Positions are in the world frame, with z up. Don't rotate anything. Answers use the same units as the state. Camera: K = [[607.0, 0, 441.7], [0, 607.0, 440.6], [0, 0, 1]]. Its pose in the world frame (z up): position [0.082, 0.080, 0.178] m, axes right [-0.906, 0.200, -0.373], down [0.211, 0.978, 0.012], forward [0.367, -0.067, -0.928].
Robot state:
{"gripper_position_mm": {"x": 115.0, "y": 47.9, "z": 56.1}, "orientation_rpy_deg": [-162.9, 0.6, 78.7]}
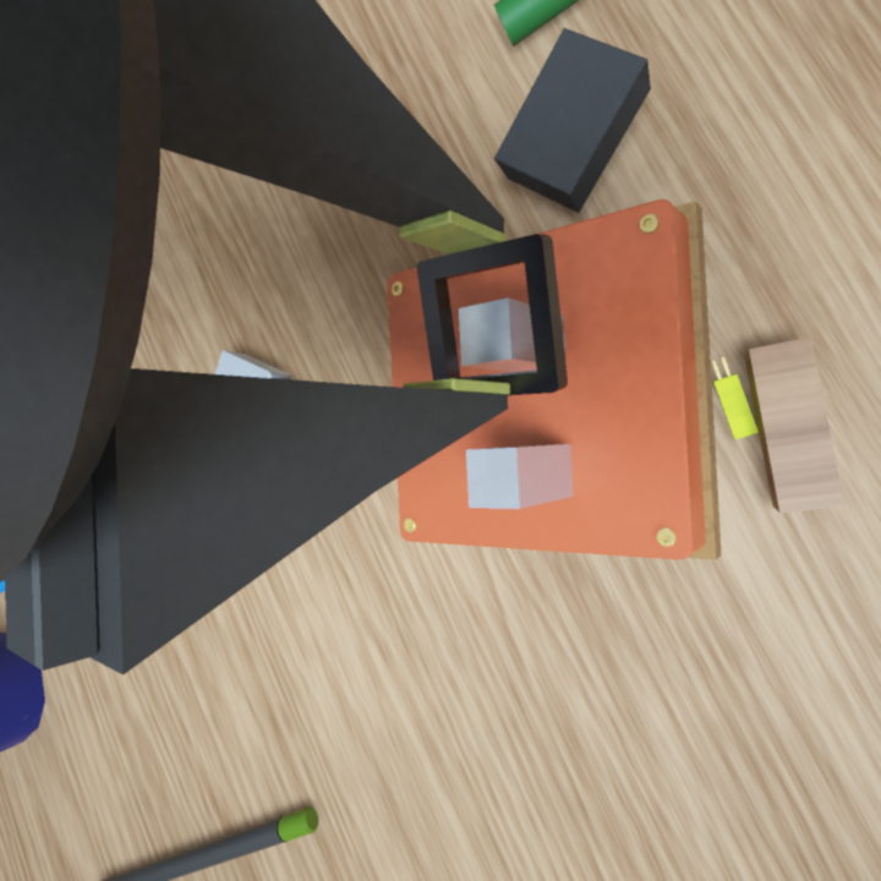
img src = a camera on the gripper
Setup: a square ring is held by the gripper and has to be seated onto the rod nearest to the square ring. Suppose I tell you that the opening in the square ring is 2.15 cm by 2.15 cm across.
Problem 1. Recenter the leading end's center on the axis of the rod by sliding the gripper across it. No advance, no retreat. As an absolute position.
{"x": 123.0, "y": 46.5, "z": 53.9}

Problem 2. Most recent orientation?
[-162.9, 0.6, 78.7]
